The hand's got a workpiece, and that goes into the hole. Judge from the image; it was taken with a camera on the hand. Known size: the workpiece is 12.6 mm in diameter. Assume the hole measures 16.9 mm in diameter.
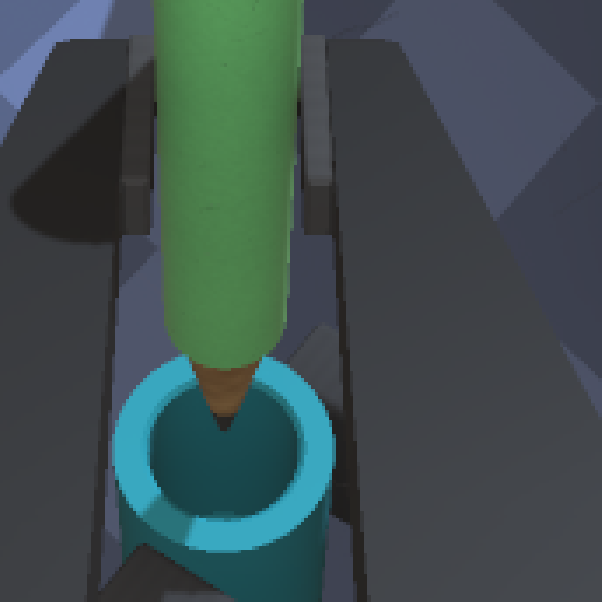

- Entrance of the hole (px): [223, 446]
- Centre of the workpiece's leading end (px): [224, 426]
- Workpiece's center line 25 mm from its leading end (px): [225, 314]
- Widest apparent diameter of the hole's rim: 152 px
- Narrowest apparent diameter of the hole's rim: 139 px
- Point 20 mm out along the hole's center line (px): [223, 359]
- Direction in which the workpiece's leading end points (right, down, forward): [-0.01, 0.63, 0.78]
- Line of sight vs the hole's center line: 26 degrees
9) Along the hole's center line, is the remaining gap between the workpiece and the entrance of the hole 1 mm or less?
Yes
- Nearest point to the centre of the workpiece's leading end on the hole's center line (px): [223, 444]
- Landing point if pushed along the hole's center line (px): [224, 428]
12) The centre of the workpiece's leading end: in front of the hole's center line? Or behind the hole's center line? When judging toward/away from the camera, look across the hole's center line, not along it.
Behind
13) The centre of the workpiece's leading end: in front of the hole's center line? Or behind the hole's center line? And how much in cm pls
0.22 cm behind
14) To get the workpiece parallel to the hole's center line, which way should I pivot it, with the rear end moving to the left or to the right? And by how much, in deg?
0 degrees
